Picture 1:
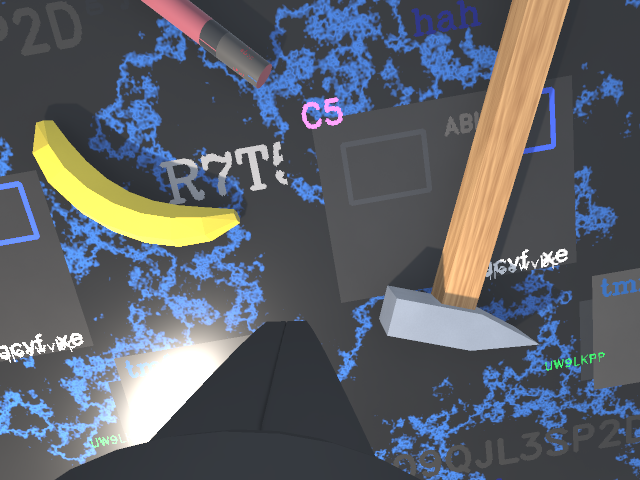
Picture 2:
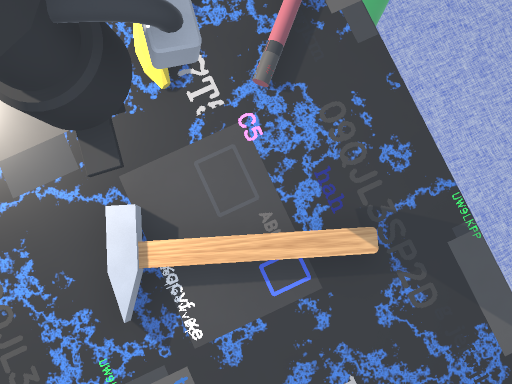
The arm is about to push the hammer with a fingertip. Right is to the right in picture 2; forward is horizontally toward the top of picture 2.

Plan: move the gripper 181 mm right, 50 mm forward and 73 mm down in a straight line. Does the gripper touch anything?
No
